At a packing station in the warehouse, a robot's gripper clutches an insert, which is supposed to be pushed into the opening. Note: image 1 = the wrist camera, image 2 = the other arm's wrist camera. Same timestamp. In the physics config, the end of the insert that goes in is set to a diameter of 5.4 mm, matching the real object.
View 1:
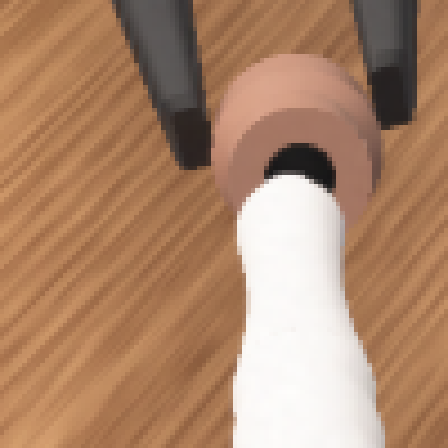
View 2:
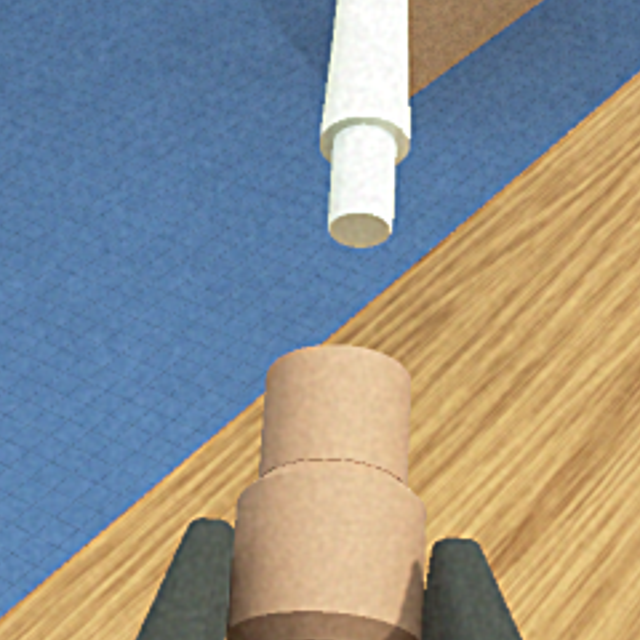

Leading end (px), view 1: (288, 210)
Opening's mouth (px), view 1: (299, 178)
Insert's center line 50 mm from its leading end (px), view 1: (302, 376)
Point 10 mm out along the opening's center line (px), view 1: (302, 201)
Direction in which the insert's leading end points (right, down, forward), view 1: [0.05, -0.30, 0.95]
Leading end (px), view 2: (359, 230)
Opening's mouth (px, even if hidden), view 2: (338, 381)
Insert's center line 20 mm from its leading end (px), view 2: (369, 40)
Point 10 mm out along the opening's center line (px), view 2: (344, 275)
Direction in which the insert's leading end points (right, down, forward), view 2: [-0.08, 0.93, -0.37]
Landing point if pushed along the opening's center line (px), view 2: (351, 380)
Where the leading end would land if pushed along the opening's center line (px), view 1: (286, 177)
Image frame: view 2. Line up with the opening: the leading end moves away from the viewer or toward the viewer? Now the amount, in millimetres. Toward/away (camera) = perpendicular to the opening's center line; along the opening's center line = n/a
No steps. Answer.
Away, 0.3 mm
